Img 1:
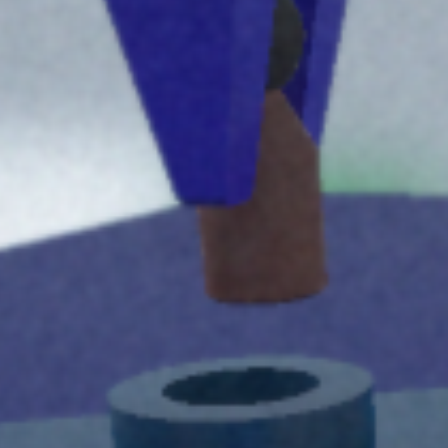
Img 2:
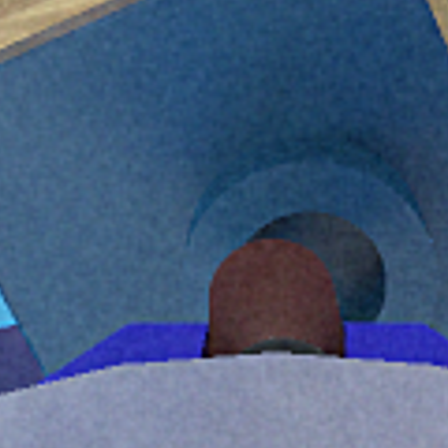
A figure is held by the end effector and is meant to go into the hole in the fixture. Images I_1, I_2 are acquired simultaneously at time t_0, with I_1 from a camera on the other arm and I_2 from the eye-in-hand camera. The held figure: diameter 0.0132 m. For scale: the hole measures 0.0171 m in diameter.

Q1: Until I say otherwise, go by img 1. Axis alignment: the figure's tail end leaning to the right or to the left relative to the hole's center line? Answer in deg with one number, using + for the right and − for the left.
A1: -1
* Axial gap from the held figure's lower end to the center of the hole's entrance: 9.3 mm
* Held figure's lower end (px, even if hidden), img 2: [271, 296]
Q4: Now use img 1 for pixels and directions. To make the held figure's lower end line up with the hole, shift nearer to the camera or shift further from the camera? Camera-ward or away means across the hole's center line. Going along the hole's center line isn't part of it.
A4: Nearer
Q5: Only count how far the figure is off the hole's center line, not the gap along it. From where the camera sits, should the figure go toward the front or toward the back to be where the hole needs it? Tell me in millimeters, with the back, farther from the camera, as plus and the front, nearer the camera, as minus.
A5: -3.1 mm
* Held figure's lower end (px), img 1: [267, 292]
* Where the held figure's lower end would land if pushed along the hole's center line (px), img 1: [273, 377]
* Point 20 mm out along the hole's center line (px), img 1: [225, 194]
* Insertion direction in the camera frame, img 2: [0.00, -0.27, 0.96]
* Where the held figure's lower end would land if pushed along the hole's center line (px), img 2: [271, 266]
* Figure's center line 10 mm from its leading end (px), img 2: [275, 334]
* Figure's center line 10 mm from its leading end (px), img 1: [259, 196]
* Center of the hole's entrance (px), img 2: [309, 284]
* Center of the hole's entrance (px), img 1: [240, 386]
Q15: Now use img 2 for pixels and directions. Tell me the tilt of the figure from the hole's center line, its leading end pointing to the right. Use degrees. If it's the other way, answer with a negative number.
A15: -2
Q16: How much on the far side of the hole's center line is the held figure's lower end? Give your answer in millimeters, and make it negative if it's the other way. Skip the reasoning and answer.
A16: -2.3
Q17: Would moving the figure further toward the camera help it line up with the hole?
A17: No
